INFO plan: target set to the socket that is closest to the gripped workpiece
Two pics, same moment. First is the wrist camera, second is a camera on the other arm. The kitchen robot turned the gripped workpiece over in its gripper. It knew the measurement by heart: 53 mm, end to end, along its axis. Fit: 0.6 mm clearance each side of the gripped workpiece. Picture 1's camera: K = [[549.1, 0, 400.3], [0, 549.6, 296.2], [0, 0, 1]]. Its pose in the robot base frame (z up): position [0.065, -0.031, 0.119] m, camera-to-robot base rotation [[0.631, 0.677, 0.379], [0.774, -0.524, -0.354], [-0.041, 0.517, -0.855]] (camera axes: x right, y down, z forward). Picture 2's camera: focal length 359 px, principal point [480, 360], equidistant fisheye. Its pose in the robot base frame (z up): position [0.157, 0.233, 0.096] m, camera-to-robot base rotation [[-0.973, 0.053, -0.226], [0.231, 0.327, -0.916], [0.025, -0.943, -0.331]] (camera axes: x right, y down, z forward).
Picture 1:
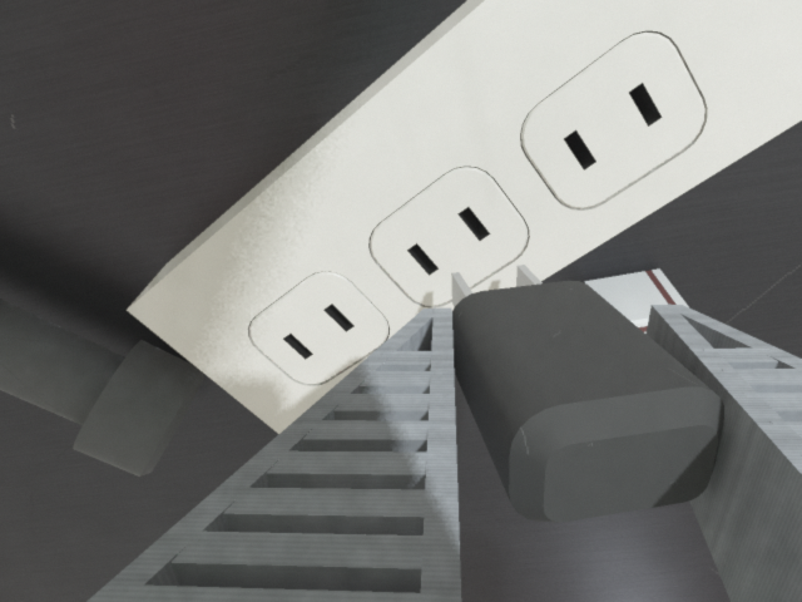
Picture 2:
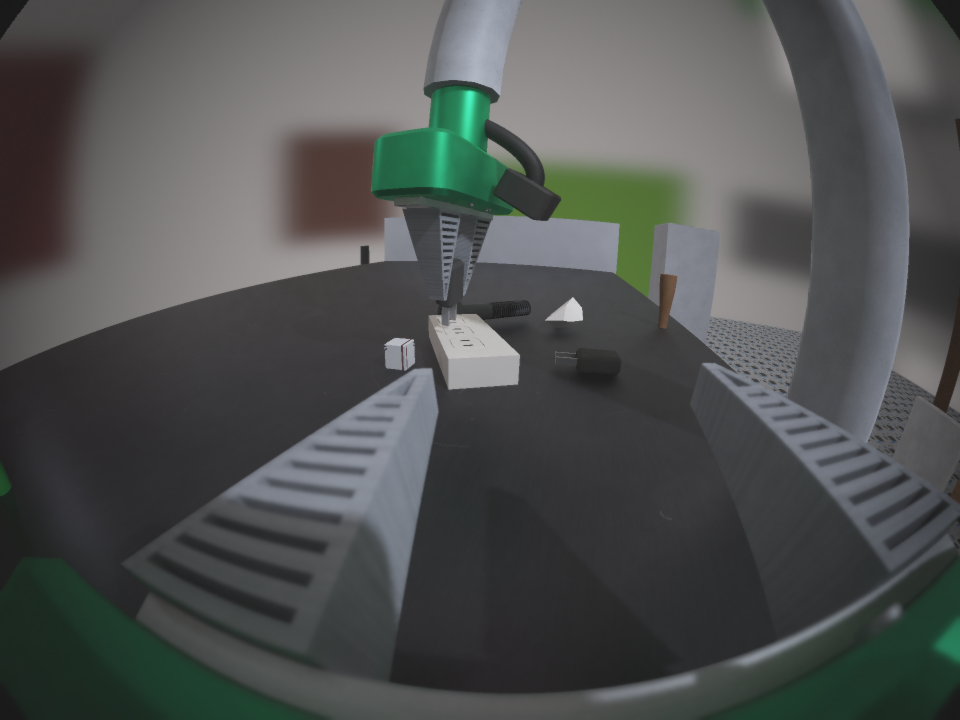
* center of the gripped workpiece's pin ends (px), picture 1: [487, 283]
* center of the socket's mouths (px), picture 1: [448, 242]
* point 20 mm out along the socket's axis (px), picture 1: [452, 293]
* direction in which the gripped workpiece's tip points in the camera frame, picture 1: [-0.14, -0.40, 0.91]
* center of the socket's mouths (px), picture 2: [458, 330]
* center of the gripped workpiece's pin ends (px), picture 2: [448, 322]
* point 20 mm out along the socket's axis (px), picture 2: [458, 307]
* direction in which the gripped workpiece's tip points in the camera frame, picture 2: [-0.06, 0.85, 0.53]
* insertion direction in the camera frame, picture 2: [-0.02, 0.94, 0.33]
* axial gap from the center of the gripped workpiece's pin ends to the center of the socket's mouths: 8 mm
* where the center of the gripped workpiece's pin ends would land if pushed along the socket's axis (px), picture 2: [448, 332]
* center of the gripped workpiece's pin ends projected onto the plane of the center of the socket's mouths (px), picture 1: [483, 263]
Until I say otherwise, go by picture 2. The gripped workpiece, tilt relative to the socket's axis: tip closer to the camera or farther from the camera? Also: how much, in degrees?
farther, 13°
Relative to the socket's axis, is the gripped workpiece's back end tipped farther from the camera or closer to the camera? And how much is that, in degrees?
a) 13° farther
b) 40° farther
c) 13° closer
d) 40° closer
c
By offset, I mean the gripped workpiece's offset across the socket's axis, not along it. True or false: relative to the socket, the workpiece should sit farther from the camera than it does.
True
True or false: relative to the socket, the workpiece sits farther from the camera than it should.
False
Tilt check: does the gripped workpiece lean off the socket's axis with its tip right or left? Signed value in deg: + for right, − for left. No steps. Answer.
-1
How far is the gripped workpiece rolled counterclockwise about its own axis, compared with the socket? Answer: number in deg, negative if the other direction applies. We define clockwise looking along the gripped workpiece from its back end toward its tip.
-36
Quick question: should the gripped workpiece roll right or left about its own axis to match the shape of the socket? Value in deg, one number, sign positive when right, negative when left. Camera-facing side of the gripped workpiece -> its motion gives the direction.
+36
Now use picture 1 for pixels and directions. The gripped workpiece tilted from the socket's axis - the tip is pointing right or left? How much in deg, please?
left, 11°
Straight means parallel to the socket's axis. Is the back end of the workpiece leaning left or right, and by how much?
Right, 11°
